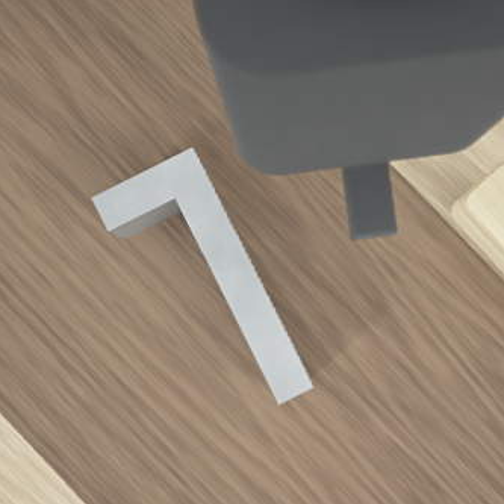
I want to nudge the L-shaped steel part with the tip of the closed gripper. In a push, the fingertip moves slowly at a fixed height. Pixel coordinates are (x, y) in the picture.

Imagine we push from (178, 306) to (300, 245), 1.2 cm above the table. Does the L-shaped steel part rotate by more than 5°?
Yes.
